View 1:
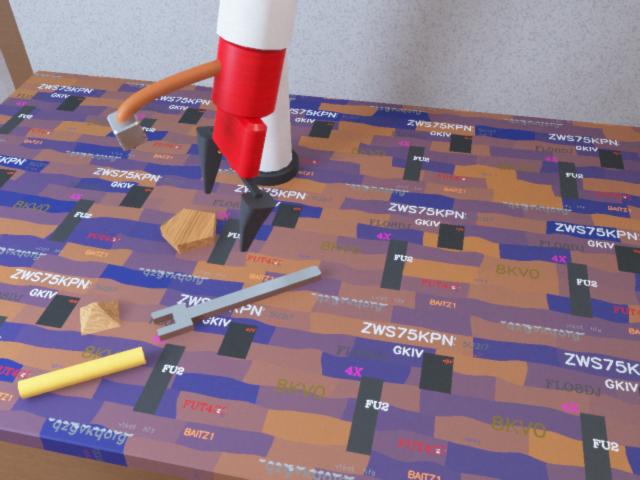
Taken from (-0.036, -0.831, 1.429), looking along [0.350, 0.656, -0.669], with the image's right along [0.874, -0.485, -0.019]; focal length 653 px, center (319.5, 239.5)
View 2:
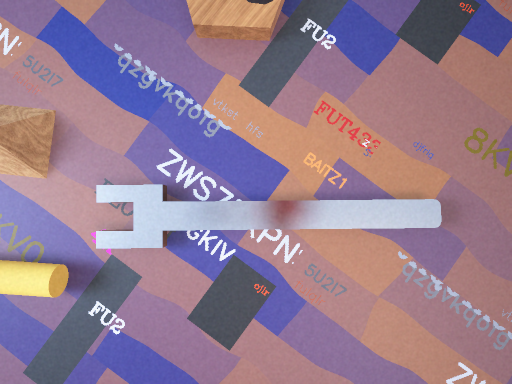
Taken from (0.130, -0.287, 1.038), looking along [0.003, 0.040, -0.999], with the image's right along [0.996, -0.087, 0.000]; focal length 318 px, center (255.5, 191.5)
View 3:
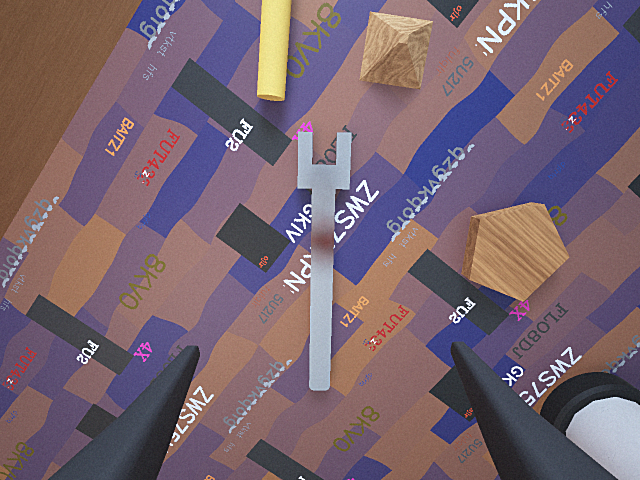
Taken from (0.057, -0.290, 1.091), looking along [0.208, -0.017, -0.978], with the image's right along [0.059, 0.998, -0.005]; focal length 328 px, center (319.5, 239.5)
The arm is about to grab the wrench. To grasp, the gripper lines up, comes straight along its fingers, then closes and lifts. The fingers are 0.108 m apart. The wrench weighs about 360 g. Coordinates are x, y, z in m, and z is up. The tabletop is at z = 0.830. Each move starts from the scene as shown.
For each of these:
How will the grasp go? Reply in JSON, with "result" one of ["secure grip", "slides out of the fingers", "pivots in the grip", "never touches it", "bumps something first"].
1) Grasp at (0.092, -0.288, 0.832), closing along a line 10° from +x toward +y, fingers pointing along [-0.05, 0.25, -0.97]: {"result": "bumps something first"}
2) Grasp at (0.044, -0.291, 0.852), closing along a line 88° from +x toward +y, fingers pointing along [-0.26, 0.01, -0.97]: {"result": "never touches it"}
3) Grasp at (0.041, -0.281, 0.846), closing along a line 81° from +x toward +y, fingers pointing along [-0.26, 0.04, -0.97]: {"result": "never touches it"}
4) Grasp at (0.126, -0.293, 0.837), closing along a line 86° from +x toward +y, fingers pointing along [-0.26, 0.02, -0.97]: {"result": "secure grip"}
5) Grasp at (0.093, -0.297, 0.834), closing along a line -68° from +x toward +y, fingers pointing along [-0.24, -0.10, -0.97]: {"result": "pivots in the grip"}
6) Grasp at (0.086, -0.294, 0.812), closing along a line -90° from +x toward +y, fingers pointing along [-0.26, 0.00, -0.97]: {"result": "bumps something first"}
